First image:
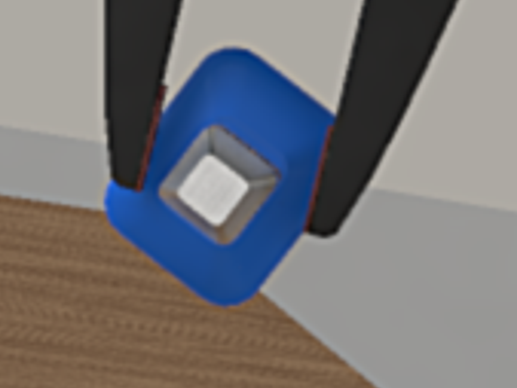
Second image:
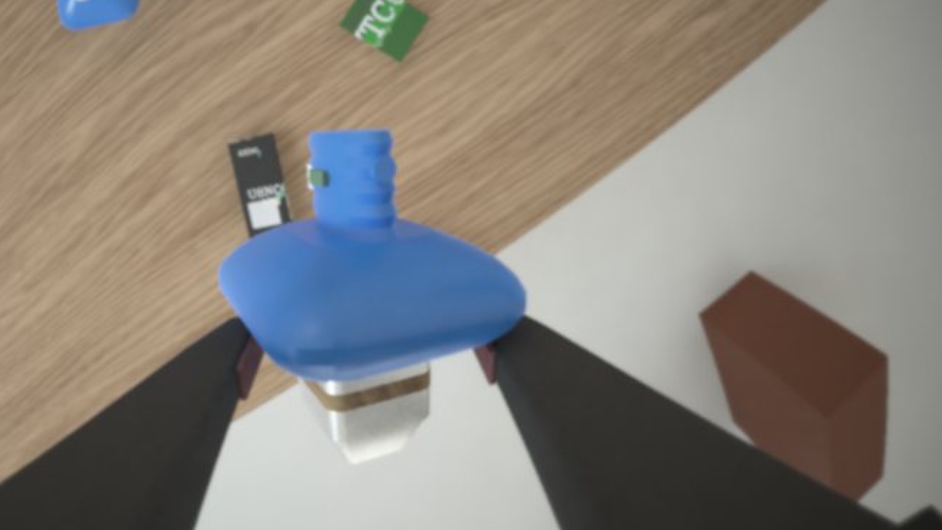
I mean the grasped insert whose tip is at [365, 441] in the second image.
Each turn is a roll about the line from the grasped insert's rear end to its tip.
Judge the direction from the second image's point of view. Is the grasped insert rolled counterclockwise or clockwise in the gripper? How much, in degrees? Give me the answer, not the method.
Counterclockwise, 24.1°
